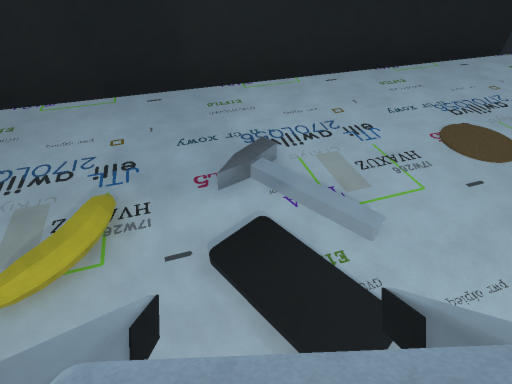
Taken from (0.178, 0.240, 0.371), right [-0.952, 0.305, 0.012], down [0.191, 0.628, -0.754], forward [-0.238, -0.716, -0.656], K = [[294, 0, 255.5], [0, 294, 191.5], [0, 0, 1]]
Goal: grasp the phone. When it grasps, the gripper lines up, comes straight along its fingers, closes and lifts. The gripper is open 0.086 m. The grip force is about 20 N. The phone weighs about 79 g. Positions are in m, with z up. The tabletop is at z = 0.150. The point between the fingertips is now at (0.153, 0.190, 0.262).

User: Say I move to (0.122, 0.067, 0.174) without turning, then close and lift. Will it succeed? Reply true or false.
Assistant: false

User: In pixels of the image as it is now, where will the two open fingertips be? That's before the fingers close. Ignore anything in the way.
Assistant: (204, 225) and (299, 223)
